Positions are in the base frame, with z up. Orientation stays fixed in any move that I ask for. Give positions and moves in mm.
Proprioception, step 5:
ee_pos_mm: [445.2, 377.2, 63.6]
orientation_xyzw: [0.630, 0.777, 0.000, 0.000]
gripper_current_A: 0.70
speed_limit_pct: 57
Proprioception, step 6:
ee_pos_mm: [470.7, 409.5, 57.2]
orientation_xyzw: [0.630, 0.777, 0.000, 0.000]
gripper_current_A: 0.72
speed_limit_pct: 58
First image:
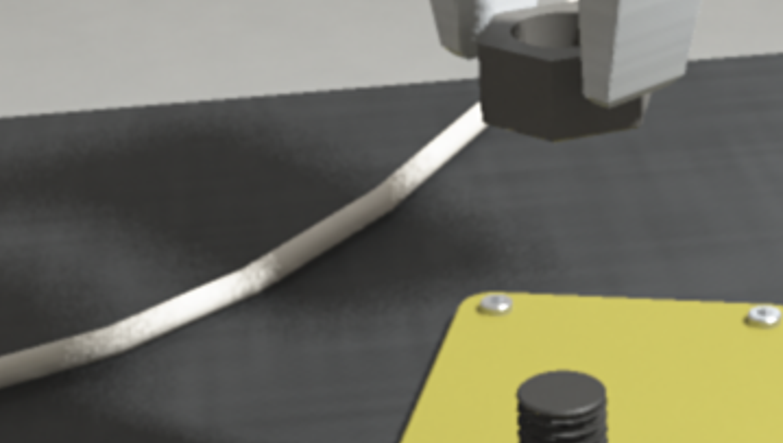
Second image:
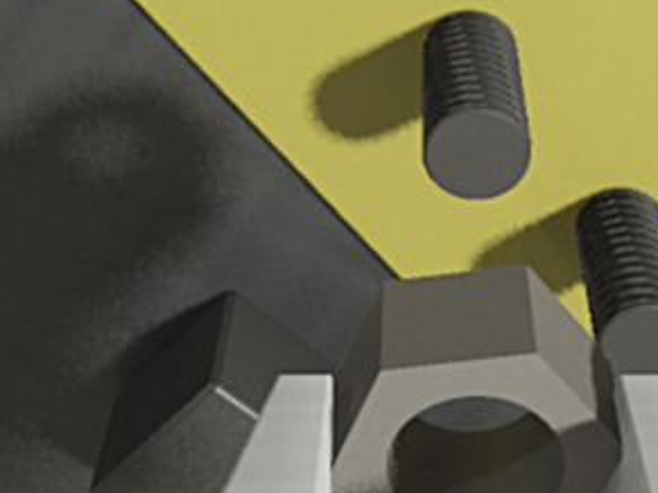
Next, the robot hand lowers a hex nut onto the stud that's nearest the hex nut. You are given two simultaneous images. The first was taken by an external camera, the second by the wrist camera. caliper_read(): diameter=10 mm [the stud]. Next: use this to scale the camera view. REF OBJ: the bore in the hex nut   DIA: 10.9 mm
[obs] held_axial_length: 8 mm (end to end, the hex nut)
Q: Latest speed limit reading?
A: 58%
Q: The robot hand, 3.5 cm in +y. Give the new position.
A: [470.7, 444.5, 57.2]
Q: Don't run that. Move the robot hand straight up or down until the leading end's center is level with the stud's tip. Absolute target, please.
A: [470.7, 409.5, 26.9]
